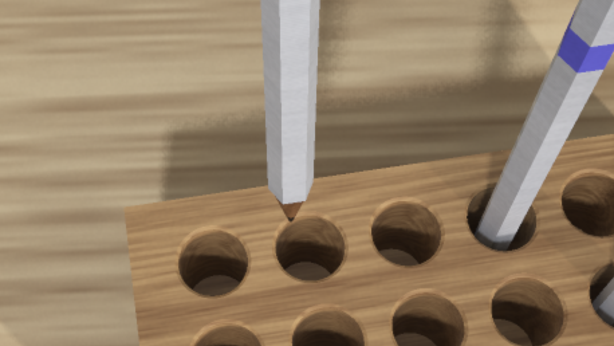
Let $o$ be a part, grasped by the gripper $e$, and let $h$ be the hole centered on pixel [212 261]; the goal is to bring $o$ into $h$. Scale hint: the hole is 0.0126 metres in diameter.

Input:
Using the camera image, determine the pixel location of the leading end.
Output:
[290, 220]
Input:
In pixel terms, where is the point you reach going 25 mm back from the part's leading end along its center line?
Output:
[290, 148]
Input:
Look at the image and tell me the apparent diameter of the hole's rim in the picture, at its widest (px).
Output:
70
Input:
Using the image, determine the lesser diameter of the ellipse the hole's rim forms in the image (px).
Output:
66
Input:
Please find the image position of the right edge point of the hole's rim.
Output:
[247, 259]
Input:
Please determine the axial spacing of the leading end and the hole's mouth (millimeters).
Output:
15
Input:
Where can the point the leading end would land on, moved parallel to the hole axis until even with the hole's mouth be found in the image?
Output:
[289, 251]
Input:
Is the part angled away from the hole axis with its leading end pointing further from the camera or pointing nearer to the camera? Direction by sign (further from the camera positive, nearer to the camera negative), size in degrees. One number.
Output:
-3.7
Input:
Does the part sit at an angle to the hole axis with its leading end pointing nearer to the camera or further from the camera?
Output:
Nearer
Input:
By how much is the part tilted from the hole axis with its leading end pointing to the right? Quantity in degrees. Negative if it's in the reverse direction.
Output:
0.7
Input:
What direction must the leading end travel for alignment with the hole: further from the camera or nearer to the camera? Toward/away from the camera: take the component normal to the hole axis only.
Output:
Nearer
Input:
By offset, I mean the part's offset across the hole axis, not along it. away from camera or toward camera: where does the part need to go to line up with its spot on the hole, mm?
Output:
toward camera, 1 mm
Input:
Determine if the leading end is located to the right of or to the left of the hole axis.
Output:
Right
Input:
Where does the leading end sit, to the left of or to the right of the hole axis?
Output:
Right
